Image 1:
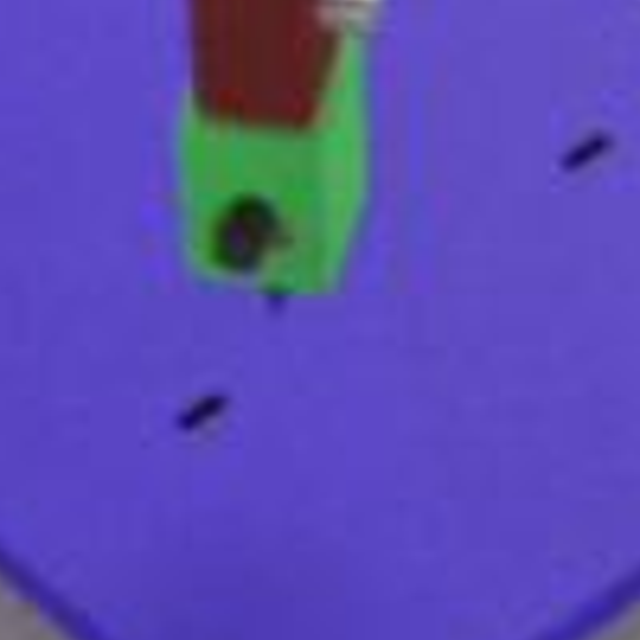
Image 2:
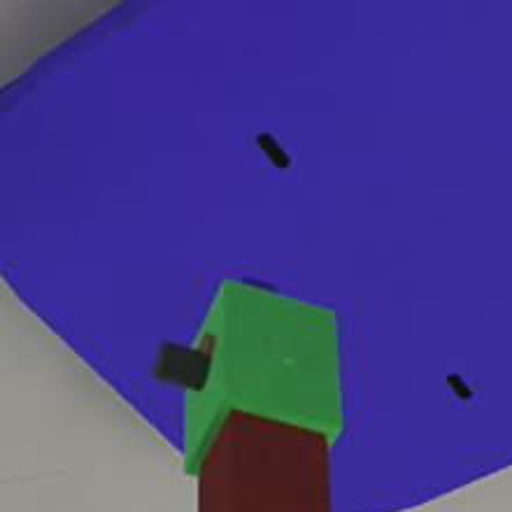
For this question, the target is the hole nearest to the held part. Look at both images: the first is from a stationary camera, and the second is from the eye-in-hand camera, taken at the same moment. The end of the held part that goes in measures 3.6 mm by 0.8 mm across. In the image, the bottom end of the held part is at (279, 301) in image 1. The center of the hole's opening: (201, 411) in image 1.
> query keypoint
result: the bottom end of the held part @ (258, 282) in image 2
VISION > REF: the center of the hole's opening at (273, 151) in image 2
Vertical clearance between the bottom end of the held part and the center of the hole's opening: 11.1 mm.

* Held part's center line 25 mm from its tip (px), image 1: (265, 22)
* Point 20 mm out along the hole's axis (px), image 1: (187, 198)
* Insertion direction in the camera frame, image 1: [0.00, 0.73, 0.69]
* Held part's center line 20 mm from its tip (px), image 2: (261, 450)
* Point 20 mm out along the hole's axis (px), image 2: (278, 303)
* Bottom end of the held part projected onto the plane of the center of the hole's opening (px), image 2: (256, 201)
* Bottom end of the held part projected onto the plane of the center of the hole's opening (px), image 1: (286, 417)
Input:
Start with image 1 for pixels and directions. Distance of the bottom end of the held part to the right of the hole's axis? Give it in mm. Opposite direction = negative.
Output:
6
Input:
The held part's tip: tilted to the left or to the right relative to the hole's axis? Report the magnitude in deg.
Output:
0 degrees
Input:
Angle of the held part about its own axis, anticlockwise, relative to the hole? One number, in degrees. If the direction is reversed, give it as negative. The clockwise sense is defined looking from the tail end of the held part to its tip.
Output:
34
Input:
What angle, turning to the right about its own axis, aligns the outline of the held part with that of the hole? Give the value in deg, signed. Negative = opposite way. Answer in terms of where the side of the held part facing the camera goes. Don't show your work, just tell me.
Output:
-34
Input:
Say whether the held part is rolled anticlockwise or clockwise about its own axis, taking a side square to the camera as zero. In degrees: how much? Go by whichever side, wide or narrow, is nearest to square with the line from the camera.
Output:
Hard to tell from this view: probably between 50 degrees clockwise and 12 degrees clockwise. I'd look again from closer, or from another side.
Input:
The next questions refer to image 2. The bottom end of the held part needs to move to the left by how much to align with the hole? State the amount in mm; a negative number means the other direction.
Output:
-2
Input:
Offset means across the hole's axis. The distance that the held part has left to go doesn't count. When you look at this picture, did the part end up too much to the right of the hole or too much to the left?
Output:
left
